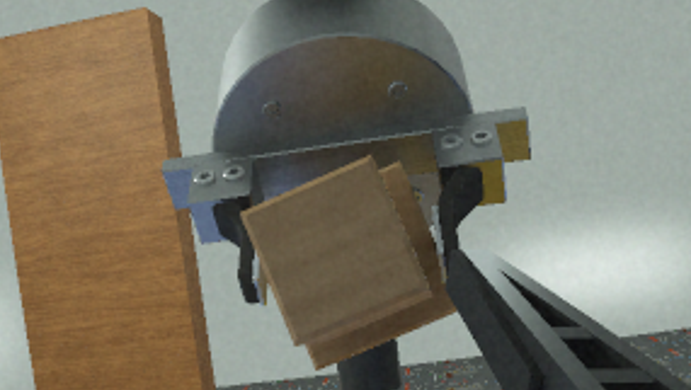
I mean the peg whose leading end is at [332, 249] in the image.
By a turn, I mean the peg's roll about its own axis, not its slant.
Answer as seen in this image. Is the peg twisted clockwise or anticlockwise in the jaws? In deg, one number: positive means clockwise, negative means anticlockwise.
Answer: -16

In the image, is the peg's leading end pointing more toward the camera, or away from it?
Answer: Toward

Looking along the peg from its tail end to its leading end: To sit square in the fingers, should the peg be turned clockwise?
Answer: No
